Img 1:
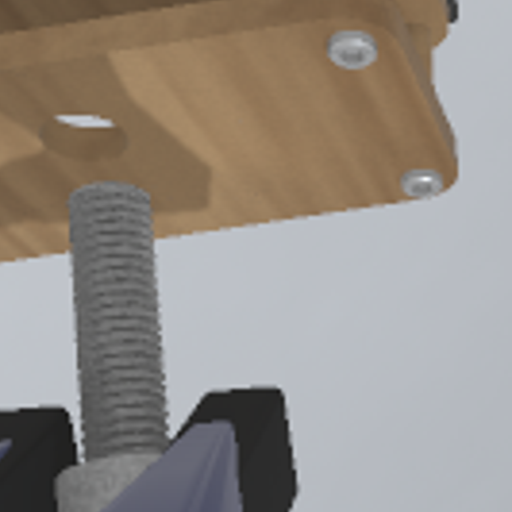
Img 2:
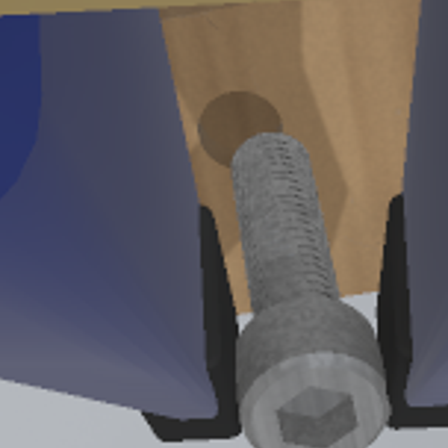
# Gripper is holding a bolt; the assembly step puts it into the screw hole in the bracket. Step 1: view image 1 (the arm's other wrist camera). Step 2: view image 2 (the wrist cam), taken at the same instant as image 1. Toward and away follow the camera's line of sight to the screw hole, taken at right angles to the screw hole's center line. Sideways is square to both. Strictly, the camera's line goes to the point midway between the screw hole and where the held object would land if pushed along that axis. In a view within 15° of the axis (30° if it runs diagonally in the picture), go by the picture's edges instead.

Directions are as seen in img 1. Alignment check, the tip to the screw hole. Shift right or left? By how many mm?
3.4 mm left

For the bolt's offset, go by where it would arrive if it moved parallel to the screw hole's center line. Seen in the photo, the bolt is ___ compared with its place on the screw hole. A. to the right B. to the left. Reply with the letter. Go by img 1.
A

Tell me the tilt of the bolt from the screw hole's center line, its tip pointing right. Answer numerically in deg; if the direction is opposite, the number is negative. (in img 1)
-6

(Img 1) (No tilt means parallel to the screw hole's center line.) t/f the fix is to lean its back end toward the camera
true

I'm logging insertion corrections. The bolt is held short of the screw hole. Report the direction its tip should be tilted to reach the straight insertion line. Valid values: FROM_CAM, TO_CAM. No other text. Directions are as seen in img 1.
FROM_CAM

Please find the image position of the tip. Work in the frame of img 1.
[109, 199]

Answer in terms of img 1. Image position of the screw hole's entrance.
[84, 138]

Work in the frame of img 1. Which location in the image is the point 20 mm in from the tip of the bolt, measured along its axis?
[119, 346]

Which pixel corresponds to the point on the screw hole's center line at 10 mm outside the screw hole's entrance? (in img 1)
[79, 206]

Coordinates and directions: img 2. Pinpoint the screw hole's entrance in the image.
[240, 131]

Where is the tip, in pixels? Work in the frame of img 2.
[270, 165]

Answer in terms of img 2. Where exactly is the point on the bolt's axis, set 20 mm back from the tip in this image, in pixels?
[288, 264]

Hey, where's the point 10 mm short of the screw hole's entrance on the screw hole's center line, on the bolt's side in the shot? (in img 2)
[240, 171]

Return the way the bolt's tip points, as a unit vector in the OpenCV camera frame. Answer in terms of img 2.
[-0.13, -0.74, 0.66]

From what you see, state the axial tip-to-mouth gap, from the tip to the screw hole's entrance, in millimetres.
9.3

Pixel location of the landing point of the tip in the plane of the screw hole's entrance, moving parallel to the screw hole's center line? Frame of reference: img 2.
[269, 128]

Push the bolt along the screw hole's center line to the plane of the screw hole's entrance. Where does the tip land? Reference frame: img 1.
[113, 136]

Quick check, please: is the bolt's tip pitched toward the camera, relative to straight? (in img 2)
Yes

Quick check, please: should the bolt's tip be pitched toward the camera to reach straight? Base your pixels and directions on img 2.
No
